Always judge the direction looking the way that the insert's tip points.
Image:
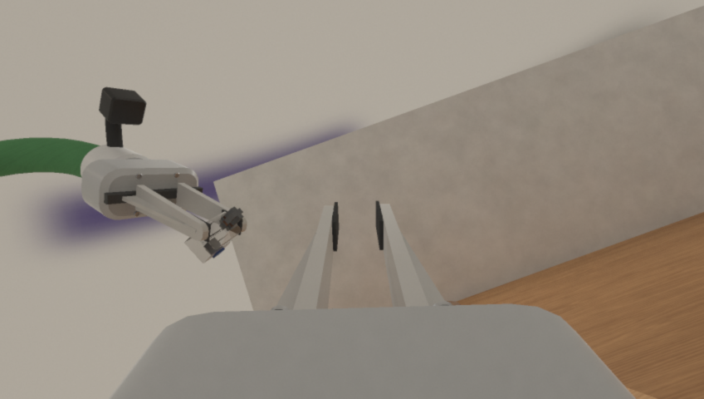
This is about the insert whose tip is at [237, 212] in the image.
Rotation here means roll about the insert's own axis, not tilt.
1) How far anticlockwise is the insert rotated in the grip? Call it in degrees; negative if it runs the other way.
-19

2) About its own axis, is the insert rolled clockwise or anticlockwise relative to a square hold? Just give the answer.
clockwise
